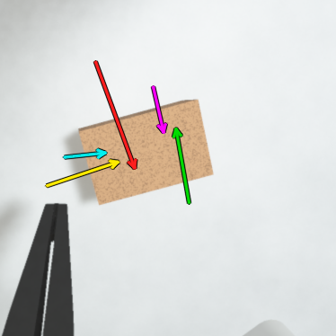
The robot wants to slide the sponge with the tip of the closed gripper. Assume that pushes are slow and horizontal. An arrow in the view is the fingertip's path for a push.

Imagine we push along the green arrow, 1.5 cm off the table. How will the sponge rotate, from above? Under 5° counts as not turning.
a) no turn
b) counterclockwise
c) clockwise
b
